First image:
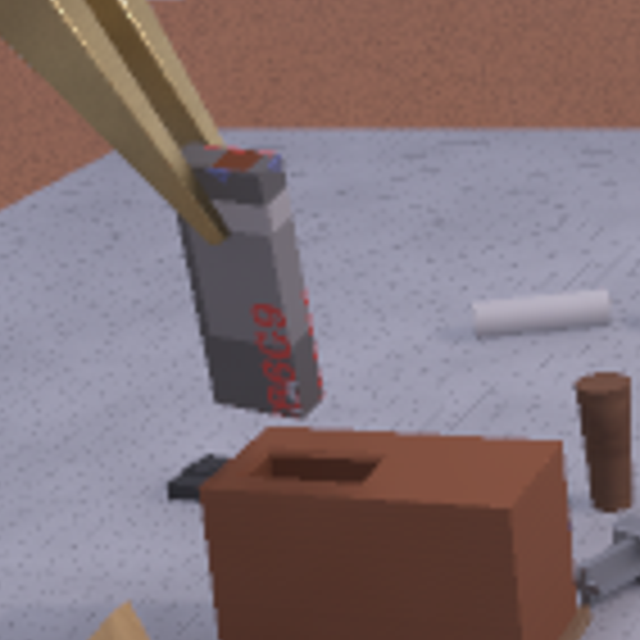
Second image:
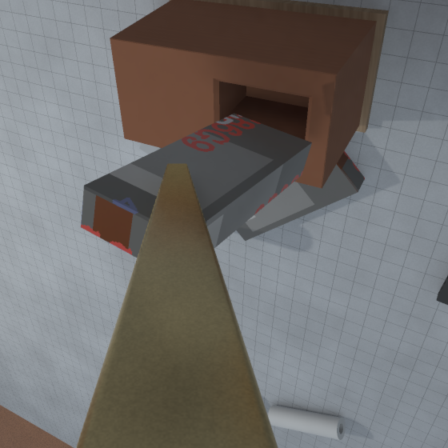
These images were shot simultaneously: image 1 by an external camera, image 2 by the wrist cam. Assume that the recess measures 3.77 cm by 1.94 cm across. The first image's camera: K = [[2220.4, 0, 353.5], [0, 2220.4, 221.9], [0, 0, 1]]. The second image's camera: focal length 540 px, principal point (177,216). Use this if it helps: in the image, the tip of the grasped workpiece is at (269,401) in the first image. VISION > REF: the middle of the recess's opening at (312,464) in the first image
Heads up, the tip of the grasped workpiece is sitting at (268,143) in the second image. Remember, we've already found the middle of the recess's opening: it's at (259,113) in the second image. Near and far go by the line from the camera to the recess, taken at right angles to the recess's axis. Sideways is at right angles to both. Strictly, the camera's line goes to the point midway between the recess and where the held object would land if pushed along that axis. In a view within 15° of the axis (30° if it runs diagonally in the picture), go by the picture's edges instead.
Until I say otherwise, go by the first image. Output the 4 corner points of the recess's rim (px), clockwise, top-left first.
(243,474), (269,449), (382,455), (357,481)
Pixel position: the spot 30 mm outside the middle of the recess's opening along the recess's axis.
(301,371)
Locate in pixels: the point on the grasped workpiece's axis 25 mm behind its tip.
(256,332)
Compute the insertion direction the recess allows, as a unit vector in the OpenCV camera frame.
[0.11, 0.96, 0.27]
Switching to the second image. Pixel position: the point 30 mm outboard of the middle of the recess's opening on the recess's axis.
(227,150)
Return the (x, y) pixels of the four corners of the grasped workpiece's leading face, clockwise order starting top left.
(236,114), (310,143), (301,172), (229,143)
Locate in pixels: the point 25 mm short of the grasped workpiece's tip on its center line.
(236,163)
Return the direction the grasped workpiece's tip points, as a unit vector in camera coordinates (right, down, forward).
[0.54, -0.37, 0.76]
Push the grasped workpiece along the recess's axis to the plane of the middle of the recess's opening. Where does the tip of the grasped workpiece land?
(287,118)
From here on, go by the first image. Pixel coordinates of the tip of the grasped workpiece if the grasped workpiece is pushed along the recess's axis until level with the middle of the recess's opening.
(277,463)
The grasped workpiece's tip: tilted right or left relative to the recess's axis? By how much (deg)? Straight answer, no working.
3 degrees right
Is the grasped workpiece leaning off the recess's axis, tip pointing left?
No
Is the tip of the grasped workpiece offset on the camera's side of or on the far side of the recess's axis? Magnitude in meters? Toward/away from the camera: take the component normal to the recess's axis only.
0.0052 m to the far side
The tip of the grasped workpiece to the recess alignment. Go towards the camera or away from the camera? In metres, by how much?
0.0052 m towards
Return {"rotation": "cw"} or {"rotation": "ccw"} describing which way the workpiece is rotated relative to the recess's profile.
{"rotation": "cw"}
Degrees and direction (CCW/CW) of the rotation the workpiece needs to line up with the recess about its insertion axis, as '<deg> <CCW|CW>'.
7 CCW
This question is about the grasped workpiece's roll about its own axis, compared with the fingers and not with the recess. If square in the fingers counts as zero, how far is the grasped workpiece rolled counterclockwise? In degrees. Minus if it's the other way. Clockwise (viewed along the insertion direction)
-7
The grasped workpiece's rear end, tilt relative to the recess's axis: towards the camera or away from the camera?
Towards
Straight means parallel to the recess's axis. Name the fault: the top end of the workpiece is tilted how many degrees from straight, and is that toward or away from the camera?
13 degrees toward the camera
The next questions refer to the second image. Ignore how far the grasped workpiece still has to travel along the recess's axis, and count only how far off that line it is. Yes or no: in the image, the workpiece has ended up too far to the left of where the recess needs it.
No
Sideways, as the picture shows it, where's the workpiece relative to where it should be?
Too far right
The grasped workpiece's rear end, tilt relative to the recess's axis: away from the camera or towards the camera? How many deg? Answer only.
10 degrees towards
